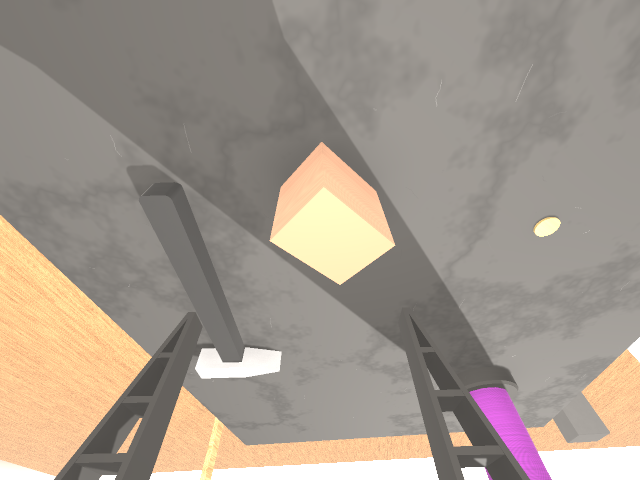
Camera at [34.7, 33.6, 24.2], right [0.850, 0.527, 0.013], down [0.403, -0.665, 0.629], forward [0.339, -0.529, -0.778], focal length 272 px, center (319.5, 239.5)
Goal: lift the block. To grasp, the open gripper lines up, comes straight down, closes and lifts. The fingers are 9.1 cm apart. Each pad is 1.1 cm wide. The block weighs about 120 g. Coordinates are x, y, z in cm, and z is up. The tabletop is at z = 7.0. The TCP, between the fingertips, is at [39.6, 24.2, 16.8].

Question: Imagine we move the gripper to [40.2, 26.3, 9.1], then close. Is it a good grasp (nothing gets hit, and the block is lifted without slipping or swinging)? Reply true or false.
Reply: true

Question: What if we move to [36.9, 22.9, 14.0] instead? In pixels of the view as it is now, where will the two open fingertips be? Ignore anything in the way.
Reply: [158, 272] and [332, 268]

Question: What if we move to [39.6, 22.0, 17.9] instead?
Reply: [177, 364] and [372, 360]

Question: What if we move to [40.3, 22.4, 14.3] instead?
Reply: [217, 302] and [377, 299]

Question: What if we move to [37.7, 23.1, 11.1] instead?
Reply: [194, 241] and [342, 237]
